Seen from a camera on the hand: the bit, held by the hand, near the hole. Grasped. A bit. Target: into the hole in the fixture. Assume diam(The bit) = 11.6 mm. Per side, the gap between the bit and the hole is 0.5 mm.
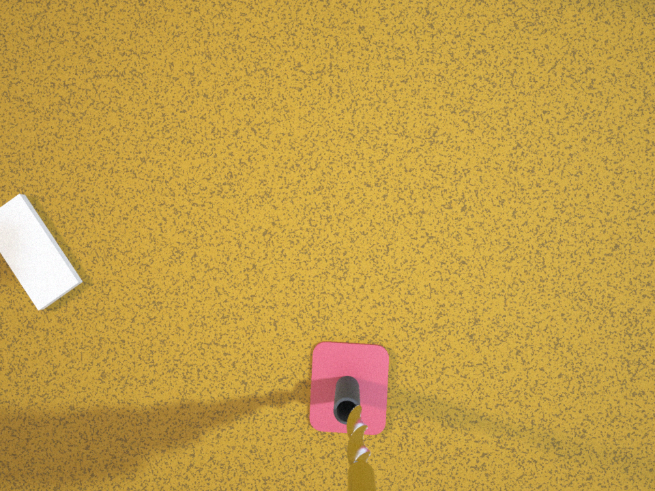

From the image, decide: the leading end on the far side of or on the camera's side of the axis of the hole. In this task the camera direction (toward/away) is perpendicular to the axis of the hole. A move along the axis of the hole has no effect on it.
far side

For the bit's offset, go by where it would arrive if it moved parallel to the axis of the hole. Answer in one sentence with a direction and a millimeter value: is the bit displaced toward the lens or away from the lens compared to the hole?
It is displaced 1 mm away from the lens.
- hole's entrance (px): [347, 411]
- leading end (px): [356, 414]
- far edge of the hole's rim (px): [347, 421]
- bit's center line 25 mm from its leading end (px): [357, 432]
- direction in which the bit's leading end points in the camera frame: [0.04, -0.02, 1.00]
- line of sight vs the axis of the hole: 20°
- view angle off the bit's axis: 22°
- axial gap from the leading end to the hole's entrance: 1 mm
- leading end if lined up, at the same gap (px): [347, 412]
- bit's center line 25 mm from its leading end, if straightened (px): [357, 431]
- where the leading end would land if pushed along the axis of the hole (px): [356, 413]
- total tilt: 1°
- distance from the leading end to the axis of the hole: 5 mm
